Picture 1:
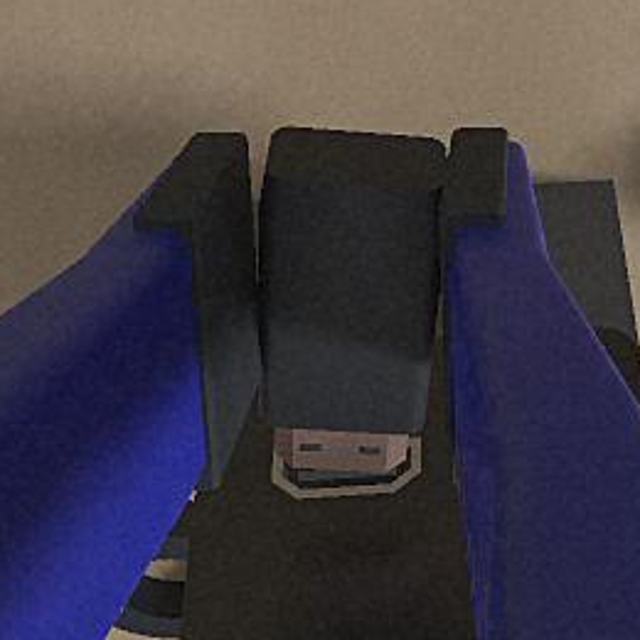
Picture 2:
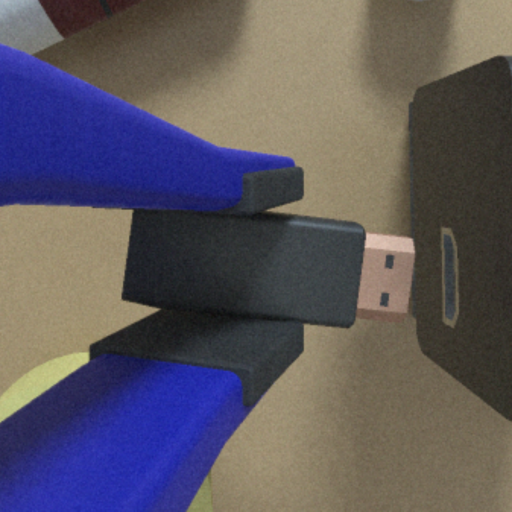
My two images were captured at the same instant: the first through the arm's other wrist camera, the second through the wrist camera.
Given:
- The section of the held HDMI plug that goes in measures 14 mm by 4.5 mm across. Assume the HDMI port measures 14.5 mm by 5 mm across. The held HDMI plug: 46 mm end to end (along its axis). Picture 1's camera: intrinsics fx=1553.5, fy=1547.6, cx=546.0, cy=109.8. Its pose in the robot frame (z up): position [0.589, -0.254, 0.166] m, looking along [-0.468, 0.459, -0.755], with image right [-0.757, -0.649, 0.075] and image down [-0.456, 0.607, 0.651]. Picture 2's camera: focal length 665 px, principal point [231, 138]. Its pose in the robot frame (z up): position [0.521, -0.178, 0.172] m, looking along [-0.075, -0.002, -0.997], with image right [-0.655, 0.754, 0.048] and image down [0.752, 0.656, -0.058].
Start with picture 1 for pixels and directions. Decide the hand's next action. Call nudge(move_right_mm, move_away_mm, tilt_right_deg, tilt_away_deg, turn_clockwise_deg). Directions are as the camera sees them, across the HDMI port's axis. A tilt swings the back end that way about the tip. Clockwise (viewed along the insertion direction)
nudge(0.4, 4.7, -7, 5, -3)
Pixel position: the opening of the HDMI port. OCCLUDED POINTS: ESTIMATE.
[346, 468]
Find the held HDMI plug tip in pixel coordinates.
[340, 453]
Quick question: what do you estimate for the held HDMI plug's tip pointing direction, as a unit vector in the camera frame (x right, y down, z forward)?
[-0.12, 0.71, 0.69]
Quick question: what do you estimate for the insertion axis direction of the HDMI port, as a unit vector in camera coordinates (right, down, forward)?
[0.01, 0.76, 0.65]
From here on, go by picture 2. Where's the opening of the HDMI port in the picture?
[450, 277]
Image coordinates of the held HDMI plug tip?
[407, 280]
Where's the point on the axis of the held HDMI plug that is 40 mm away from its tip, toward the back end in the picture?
[166, 253]
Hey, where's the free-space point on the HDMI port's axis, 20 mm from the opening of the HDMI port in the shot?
[335, 278]
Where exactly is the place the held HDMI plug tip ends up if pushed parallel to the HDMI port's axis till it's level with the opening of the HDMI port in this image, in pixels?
[460, 279]
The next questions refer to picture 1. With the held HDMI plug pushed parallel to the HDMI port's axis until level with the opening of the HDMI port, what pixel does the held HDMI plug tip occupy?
[348, 502]
